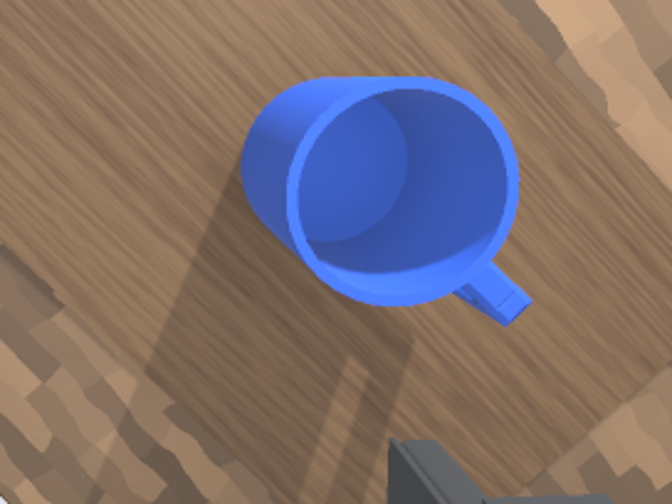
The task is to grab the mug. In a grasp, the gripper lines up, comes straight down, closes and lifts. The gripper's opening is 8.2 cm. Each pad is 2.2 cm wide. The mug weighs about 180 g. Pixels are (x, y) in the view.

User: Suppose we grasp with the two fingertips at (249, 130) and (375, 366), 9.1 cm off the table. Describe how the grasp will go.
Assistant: The fingers miss it, and close on air.
